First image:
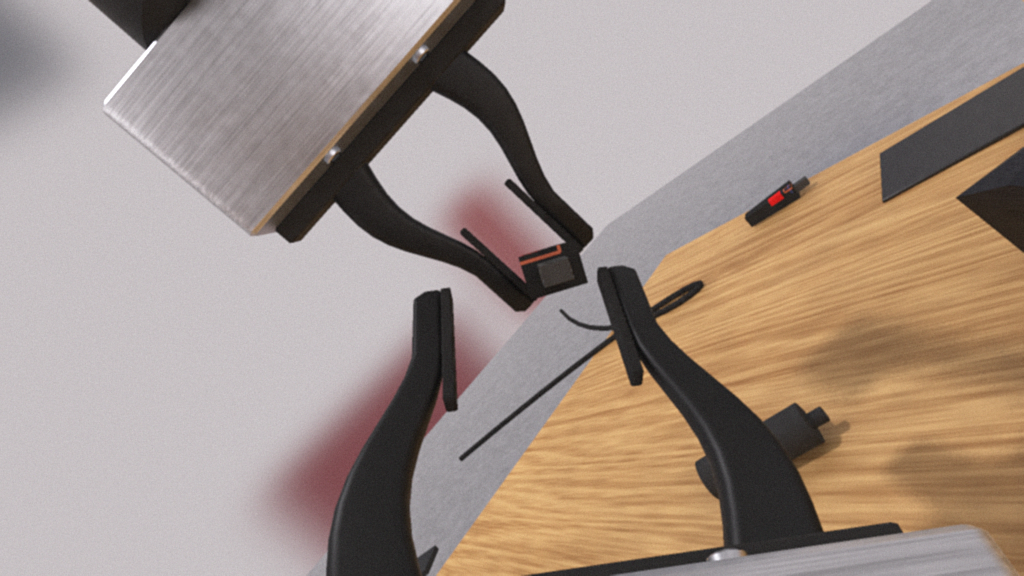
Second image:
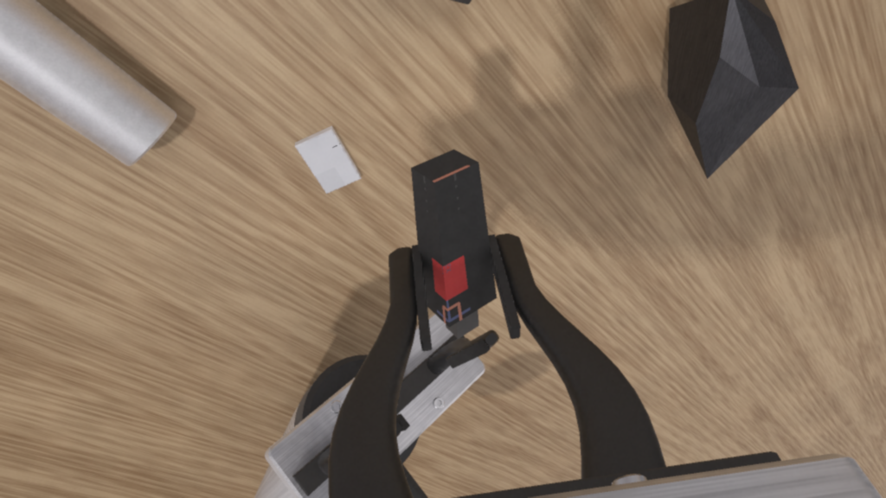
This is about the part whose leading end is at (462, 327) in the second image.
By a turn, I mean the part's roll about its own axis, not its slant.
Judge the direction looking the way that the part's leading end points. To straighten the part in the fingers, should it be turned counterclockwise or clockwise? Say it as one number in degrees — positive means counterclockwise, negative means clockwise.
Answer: -30

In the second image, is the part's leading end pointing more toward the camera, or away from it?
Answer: Away
